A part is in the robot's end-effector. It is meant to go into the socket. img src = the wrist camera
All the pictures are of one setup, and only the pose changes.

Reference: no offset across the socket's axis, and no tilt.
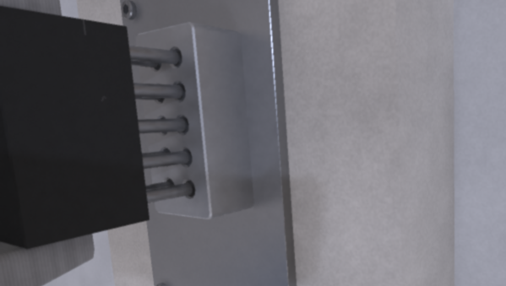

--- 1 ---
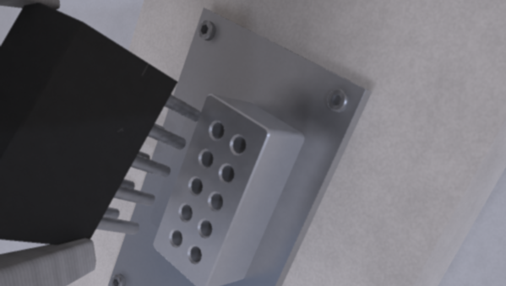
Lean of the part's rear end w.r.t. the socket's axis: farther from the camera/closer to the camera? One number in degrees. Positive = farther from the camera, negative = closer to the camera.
-9

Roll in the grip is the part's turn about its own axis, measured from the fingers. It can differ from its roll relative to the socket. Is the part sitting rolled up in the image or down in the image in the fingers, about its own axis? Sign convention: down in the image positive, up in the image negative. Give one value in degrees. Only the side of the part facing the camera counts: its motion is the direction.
24
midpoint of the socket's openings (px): (205, 193)
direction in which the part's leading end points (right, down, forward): [0.32, 0.22, 0.92]
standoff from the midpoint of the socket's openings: 6.1 mm

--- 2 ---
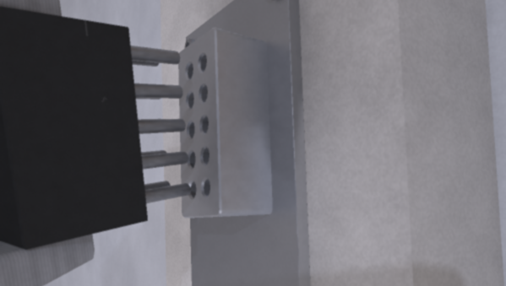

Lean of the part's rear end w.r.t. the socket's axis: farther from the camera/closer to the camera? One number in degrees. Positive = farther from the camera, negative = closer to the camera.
-15

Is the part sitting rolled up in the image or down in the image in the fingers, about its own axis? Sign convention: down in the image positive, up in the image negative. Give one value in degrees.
2
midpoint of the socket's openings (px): (197, 127)
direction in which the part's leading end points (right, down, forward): [0.52, -0.15, 0.84]
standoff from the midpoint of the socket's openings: 6.4 mm

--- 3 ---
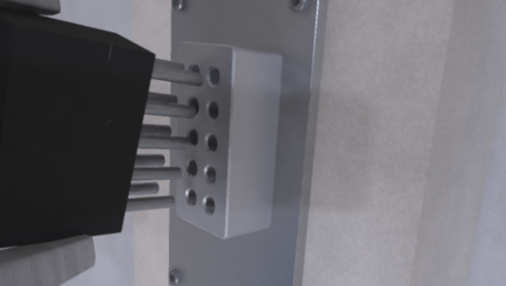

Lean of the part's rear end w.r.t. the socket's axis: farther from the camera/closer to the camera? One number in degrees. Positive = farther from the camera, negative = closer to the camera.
-2

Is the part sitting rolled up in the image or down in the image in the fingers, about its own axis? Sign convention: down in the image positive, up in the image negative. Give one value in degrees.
22
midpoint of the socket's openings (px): (201, 140)
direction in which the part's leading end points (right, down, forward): [0.58, -0.05, 0.81]
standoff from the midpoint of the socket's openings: 4.0 mm

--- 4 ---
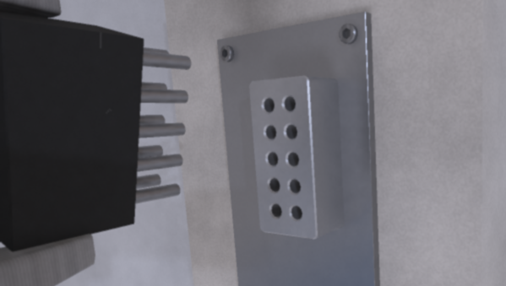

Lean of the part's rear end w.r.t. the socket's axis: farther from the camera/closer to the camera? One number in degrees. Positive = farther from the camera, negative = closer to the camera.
0

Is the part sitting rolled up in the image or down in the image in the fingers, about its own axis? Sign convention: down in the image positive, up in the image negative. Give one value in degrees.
16
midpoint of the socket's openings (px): (281, 159)
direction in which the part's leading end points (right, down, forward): [0.52, -0.15, 0.84]
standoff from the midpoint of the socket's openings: 28.1 mm

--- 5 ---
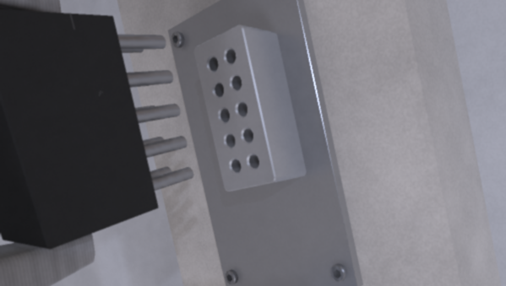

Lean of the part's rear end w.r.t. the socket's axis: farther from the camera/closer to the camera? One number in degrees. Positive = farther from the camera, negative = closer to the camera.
-4

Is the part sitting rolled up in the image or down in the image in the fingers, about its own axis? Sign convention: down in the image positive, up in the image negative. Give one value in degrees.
0
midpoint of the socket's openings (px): (232, 112)
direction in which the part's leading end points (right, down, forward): [0.46, -0.28, 0.84]
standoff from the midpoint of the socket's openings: 25.3 mm

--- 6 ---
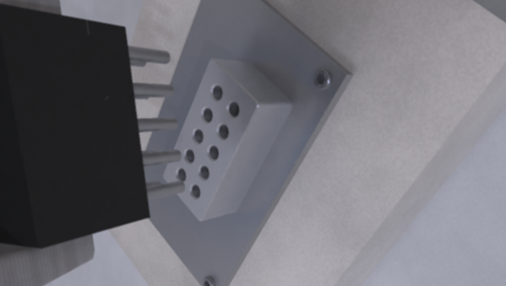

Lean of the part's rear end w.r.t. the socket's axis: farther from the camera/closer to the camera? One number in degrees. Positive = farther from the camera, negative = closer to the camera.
-8

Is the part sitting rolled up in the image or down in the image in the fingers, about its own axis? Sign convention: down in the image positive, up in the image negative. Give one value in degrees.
0
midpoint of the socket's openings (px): (205, 144)
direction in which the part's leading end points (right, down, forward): [0.40, -0.17, 0.90]
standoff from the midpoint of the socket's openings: 19.3 mm
